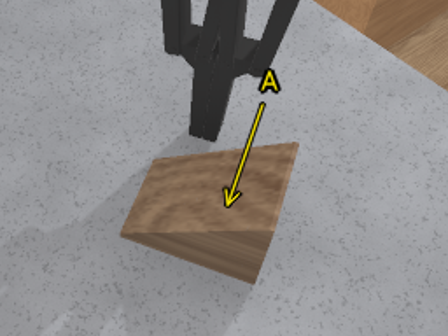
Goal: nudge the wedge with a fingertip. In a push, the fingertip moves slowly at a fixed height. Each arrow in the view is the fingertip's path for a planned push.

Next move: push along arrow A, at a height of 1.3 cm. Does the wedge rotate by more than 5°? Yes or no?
No
